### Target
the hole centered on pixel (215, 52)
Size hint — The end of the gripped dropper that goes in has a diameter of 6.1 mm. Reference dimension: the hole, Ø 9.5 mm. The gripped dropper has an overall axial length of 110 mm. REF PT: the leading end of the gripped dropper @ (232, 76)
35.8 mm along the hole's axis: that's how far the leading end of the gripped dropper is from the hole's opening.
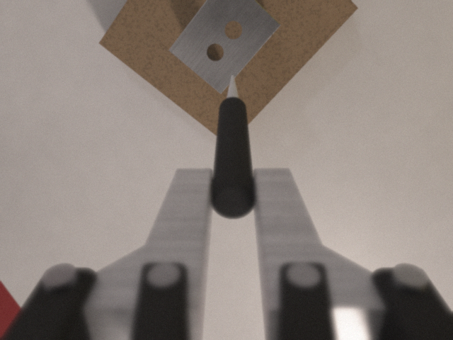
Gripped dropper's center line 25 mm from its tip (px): (232, 91)
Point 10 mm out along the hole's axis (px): (214, 56)
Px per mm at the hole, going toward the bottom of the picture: 1.9
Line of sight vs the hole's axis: 11°
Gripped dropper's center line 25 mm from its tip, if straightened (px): (232, 91)
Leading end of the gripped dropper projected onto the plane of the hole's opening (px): (232, 60)

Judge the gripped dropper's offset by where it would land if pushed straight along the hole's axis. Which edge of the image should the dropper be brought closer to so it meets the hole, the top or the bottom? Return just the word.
top
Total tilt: 0°
